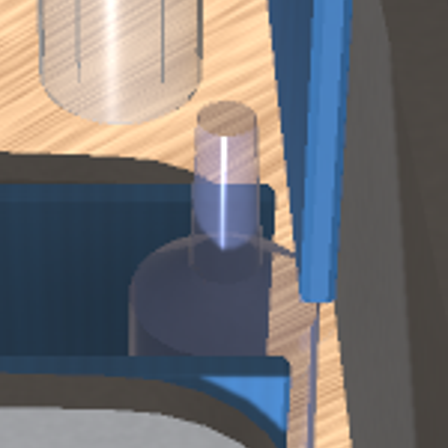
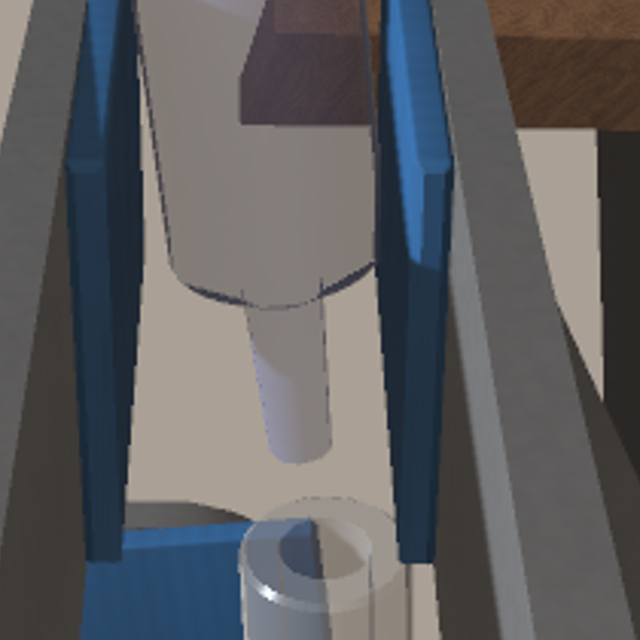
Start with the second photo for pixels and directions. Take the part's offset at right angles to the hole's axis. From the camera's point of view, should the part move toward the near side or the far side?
Toward the near side.

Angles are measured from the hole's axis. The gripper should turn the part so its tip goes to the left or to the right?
So the tip goes to the left.

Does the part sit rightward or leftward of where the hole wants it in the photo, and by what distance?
Leftward, 1.3 mm
